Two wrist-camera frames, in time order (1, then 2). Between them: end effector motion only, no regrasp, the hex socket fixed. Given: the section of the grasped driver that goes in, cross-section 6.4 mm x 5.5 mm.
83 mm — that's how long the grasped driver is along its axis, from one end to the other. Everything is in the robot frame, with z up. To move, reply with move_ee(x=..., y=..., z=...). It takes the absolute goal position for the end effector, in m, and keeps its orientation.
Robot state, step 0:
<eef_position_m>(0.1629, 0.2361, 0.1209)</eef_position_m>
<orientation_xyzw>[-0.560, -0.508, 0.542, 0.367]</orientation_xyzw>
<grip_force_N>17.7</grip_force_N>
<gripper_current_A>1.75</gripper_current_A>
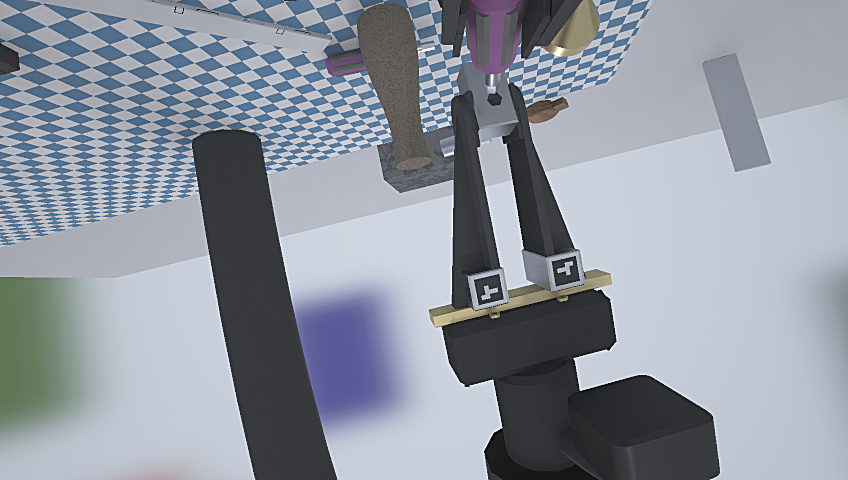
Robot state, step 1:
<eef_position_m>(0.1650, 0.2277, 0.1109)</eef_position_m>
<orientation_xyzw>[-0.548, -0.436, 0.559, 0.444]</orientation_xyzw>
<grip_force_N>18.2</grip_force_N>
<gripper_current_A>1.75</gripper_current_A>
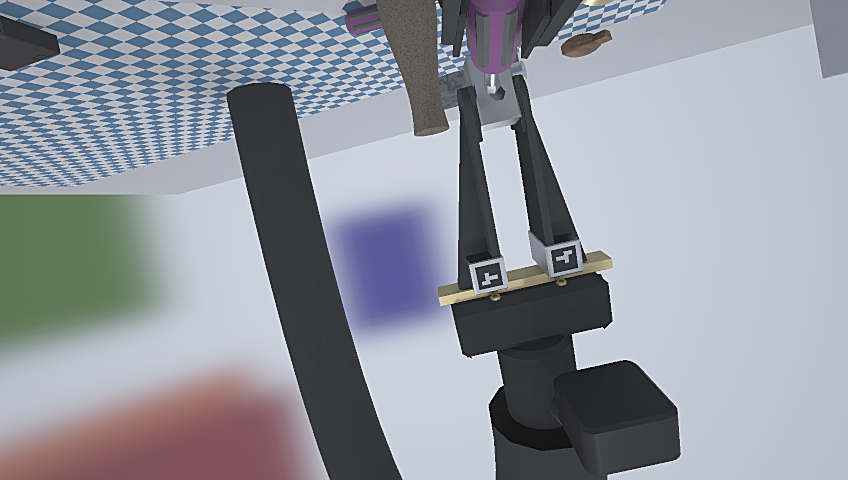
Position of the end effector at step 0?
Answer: (0.1629, 0.2361, 0.1209)
